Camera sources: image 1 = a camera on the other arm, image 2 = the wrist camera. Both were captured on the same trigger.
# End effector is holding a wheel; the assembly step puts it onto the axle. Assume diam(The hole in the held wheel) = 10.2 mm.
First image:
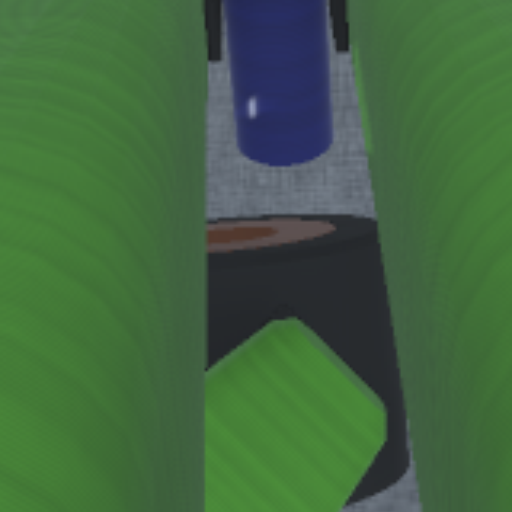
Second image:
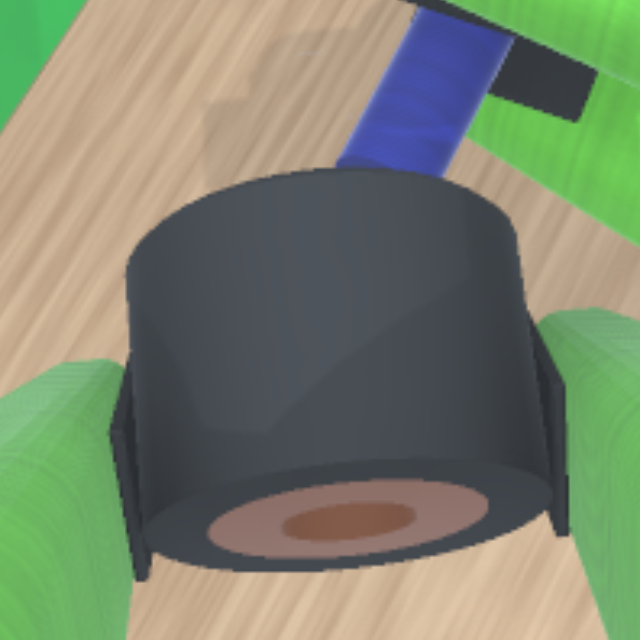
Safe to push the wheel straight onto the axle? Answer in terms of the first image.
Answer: No. Swing the wheel's back end 32° farther from the camera, pivoting on its leading end. Shift the wheel 6.1 mm right. Then push it straight on.
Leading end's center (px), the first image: (223, 235)
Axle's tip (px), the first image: (284, 137)
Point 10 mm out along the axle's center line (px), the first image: (291, 229)
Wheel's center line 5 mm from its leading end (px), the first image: (227, 292)
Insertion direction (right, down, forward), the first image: [-0.06, -0.86, -0.51]
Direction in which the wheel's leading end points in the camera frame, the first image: [-0.08, -1.00, 0.02]
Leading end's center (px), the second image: (321, 258)
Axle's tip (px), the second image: (380, 187)
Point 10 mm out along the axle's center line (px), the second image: (326, 290)
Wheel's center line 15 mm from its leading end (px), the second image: (341, 445)
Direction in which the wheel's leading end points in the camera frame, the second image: [-0.10, -0.96, 0.25]
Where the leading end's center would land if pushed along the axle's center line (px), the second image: (379, 149)
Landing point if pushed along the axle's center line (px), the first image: (213, 141)
